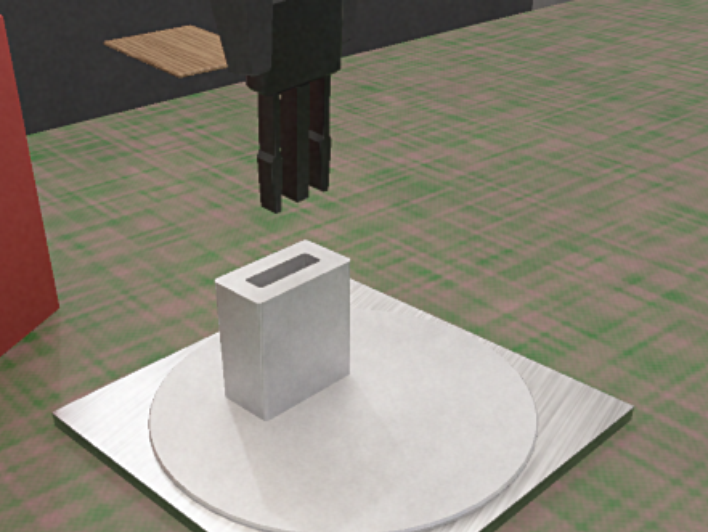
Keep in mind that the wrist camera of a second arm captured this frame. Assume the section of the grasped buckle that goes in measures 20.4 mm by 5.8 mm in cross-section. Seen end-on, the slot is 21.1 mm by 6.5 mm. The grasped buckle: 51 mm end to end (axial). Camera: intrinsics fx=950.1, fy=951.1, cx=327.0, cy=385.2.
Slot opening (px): (283, 269)
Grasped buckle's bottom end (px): (295, 197)
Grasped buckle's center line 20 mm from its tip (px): (294, 121)
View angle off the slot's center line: 63°
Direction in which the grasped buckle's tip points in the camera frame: [-0.02, 0.78, 0.63]
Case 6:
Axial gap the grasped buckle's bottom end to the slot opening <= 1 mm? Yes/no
No
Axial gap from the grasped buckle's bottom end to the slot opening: 16 mm
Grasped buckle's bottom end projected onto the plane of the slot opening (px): (297, 254)
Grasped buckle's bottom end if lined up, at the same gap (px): (281, 211)
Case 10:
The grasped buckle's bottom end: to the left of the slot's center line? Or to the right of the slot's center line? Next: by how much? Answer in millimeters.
4 mm right
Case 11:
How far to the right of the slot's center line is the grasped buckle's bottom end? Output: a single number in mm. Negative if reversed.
4
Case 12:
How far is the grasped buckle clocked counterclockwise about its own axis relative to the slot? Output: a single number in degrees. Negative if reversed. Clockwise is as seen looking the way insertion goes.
0
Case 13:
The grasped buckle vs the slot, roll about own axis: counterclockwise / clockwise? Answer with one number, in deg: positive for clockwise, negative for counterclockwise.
0
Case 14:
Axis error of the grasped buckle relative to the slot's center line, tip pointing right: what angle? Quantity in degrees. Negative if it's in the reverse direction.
-1
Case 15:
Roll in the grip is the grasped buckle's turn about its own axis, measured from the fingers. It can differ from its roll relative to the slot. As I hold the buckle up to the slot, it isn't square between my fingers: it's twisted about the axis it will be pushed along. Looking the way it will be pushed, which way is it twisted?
Clockwise
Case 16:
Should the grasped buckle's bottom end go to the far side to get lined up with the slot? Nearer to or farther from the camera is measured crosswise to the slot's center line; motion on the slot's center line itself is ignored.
No
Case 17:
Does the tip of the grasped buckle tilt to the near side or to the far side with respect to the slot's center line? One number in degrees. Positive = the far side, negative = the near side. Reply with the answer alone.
5
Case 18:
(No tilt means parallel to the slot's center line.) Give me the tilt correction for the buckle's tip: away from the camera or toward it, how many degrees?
Toward the camera, 5°
